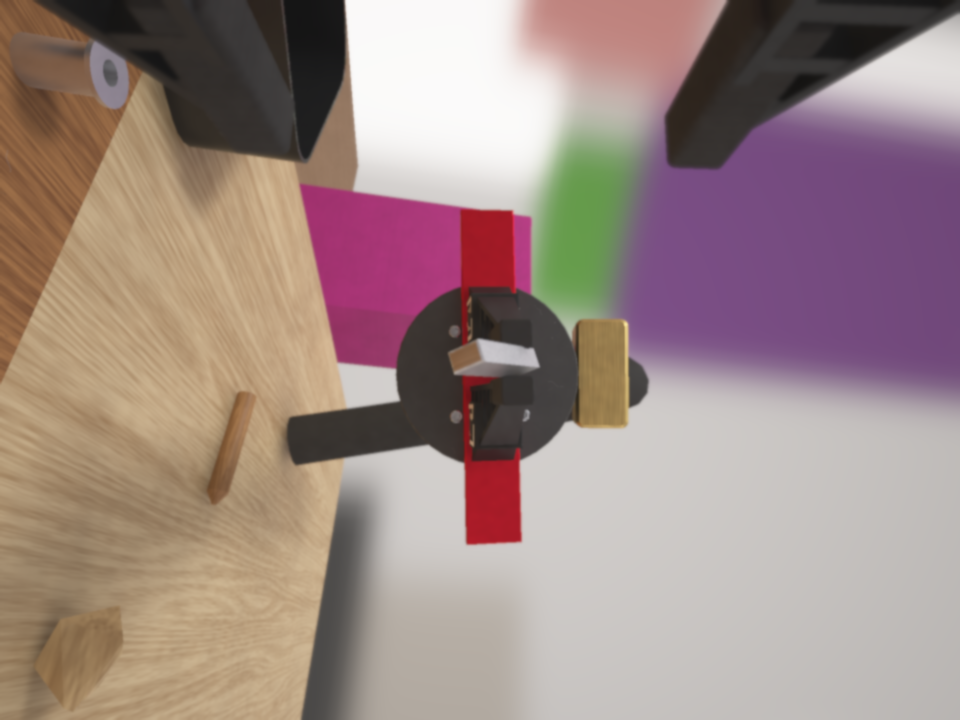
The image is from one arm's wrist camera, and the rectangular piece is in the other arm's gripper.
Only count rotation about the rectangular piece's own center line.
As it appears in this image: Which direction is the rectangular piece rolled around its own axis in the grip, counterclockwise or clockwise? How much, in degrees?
Counterclockwise, 18°

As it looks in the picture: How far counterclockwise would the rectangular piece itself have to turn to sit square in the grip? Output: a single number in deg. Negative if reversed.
-18

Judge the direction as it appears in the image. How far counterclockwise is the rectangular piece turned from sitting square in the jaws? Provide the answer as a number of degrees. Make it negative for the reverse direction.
+18
